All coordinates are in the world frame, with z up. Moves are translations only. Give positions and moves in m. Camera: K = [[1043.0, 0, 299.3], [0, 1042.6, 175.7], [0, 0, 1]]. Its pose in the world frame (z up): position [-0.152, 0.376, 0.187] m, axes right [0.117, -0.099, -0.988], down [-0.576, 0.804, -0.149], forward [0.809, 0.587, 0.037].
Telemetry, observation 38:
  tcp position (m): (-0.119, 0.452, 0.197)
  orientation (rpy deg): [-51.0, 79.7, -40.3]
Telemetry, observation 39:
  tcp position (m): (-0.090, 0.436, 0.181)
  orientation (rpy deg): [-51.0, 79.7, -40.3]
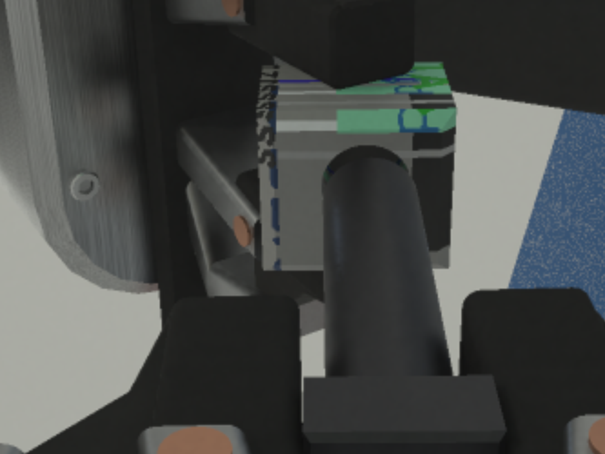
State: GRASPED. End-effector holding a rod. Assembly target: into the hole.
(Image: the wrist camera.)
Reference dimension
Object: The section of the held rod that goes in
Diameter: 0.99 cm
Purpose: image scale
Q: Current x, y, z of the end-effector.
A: (-0.090, 0.436, 0.181)

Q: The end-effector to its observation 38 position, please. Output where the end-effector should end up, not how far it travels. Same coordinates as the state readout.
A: (-0.119, 0.452, 0.197)

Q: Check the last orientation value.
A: [-51.0, 79.7, -40.3]

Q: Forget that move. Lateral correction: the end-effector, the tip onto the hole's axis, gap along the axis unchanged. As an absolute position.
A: (-0.090, 0.439, 0.181)
